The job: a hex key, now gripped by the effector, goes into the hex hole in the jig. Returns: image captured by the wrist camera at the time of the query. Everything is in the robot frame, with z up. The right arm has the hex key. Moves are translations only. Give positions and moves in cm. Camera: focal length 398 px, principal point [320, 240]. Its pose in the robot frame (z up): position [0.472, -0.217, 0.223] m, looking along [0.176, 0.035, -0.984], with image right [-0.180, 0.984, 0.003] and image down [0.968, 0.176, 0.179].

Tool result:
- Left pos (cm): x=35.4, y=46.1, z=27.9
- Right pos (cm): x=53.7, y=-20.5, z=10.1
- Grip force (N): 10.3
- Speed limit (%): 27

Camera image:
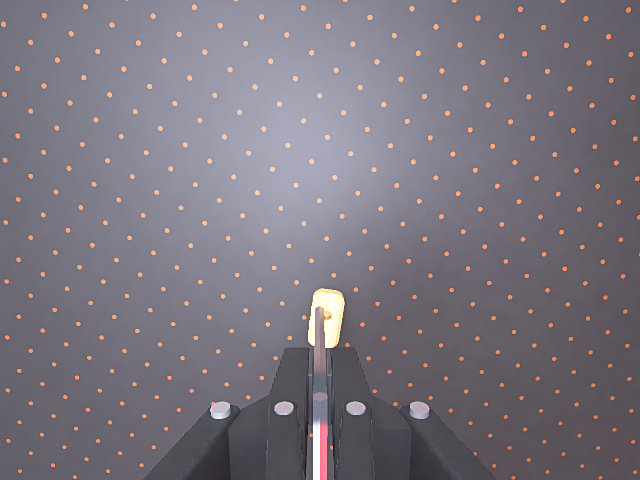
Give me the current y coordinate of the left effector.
46.1 cm
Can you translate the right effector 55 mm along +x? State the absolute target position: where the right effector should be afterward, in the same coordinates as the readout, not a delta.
x=59.2, y=-20.5, z=10.1
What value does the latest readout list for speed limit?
27%
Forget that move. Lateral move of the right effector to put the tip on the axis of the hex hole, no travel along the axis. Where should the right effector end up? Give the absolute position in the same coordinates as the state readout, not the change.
x=54.4, y=-20.0, z=10.1
